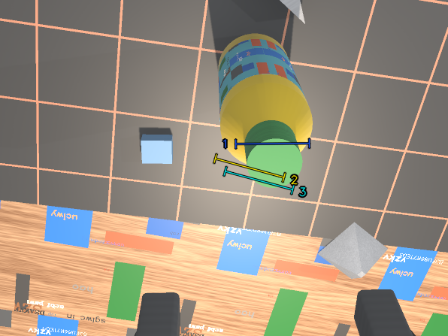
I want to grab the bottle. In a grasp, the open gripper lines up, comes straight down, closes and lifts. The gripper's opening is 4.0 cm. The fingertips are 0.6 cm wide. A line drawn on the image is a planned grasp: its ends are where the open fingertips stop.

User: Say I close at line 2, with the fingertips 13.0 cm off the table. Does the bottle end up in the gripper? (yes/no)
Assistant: no
